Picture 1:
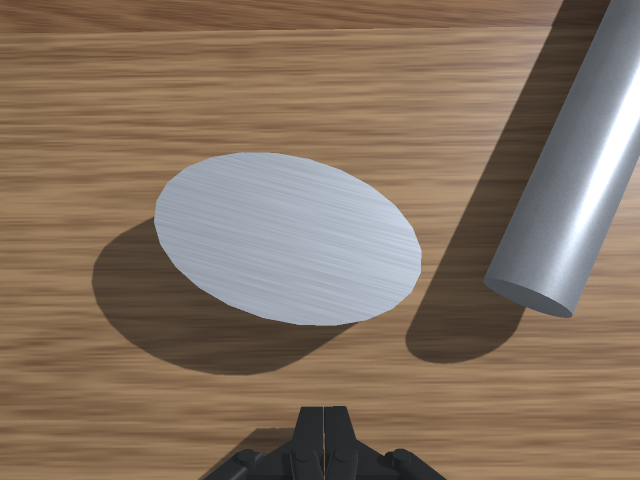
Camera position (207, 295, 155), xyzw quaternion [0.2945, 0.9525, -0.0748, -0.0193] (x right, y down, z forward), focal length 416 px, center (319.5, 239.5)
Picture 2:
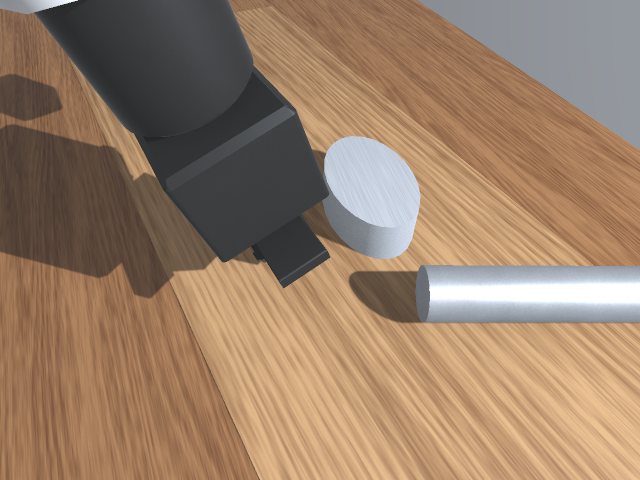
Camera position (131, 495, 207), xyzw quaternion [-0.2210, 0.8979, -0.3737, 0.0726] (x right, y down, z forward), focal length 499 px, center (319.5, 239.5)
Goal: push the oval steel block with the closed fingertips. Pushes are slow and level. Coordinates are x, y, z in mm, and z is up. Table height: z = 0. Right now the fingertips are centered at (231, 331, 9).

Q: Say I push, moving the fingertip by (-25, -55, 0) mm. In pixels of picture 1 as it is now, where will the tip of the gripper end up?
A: (293, 259)

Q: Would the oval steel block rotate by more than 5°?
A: No
